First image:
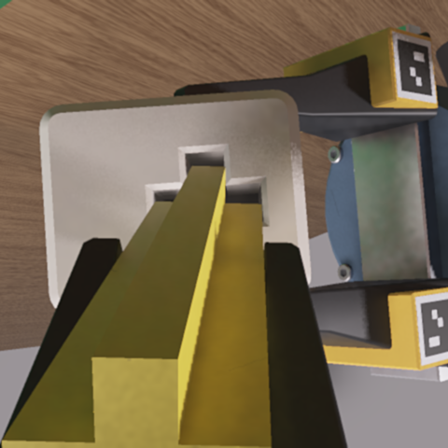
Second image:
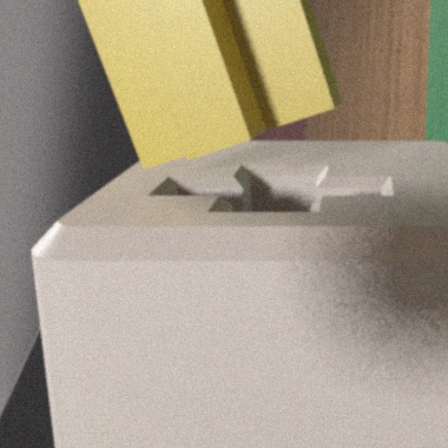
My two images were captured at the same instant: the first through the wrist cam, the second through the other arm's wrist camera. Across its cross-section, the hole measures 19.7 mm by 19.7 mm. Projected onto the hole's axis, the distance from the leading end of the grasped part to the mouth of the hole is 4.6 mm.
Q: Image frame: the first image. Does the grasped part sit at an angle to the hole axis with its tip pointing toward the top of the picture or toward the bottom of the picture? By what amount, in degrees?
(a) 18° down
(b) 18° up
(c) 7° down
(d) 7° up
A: b

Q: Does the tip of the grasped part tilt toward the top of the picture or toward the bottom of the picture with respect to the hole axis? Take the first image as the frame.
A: up

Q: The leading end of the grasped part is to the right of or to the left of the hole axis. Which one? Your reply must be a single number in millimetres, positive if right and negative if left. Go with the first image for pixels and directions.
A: +0.4

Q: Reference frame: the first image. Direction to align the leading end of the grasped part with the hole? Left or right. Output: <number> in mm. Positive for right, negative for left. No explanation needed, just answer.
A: -0.4

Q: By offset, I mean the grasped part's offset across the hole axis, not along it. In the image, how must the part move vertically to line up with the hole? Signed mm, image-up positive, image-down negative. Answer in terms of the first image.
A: +2.7 mm

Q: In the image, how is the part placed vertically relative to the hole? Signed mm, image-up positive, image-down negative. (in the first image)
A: -2.7 mm

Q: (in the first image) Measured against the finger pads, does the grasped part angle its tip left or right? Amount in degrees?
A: right, 1°

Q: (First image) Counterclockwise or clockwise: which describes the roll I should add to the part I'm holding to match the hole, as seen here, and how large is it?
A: Counterclockwise, 6°.

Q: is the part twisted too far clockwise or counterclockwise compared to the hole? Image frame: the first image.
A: clockwise

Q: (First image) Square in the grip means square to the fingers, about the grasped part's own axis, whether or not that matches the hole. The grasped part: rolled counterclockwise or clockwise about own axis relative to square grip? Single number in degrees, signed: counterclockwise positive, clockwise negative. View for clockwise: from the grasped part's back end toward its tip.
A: 0
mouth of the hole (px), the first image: (207, 205)
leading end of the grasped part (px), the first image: (208, 218)
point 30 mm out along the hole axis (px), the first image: (196, 186)
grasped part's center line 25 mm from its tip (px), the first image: (196, 263)
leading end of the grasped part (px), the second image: (244, 135)
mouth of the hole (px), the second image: (275, 185)
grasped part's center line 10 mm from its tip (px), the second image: (205, 26)
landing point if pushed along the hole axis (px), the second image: (246, 185)
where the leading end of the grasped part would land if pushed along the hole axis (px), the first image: (209, 220)
